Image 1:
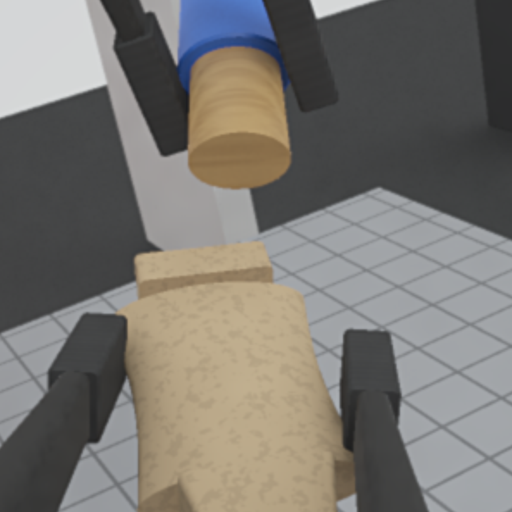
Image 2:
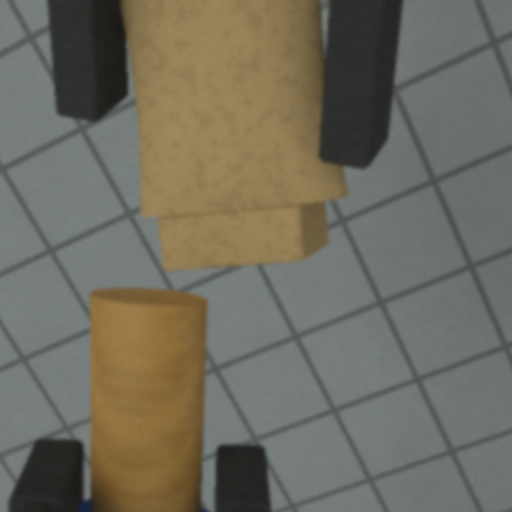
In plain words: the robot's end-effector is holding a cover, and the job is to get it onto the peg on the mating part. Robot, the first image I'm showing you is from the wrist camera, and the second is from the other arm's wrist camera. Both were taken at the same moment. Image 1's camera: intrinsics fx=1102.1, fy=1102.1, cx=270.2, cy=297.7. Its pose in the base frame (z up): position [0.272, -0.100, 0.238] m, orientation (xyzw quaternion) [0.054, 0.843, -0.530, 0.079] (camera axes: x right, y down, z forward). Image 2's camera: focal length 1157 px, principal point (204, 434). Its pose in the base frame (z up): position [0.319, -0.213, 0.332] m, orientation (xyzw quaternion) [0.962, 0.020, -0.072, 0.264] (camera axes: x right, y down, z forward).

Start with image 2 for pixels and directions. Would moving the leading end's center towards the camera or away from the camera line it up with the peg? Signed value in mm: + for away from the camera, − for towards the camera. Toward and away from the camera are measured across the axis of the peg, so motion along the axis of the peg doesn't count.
-20.9

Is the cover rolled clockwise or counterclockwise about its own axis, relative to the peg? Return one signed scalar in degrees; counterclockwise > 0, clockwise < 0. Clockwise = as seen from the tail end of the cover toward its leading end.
-3

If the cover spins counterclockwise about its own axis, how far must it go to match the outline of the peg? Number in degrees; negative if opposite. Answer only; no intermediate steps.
3

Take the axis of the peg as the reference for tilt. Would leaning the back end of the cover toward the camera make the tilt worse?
No

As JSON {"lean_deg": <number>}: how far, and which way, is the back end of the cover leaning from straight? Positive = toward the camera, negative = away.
{"lean_deg": -3}

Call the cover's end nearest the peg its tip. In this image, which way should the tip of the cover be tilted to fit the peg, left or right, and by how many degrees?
Left, 9 degrees

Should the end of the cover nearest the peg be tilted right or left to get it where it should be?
left
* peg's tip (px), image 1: (239, 161)
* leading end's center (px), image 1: (201, 284)
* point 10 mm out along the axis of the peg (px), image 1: (240, 191)
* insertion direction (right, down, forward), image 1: [-0.05, -0.60, 0.80]
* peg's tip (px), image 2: (148, 296)
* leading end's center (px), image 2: (247, 257)
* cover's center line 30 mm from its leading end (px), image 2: (226, 66)
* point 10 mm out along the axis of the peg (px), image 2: (149, 228)
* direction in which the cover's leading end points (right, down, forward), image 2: [0.12, 0.95, 0.27]
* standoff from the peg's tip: 2.4 mm
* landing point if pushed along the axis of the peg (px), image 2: (247, 272)
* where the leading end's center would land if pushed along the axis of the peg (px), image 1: (201, 277)

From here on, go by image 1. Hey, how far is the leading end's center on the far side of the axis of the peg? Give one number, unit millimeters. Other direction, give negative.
24.7

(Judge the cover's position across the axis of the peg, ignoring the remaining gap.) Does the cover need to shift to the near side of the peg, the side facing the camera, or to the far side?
near
